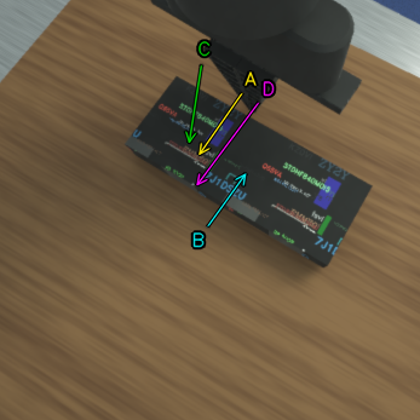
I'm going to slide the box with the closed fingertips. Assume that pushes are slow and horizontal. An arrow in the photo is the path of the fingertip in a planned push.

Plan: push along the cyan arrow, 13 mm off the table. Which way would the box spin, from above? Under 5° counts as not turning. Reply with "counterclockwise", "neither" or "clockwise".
neither
